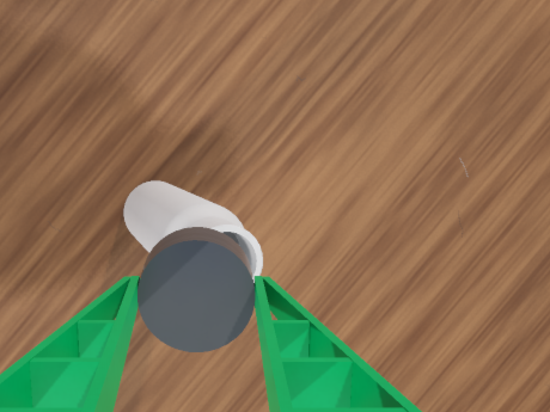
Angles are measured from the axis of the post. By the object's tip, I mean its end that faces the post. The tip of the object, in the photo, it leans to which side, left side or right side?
right
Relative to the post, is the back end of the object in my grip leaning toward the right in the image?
No
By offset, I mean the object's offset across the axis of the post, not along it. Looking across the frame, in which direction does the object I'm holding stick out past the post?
To the left.
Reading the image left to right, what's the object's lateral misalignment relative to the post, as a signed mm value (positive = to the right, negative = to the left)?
-10.2 mm
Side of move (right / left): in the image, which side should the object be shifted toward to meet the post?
Right
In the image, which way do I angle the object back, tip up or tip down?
Tip down
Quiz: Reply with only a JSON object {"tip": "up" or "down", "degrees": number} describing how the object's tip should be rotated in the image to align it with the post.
{"tip": "down", "degrees": 6}
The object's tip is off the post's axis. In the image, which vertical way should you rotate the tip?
Down
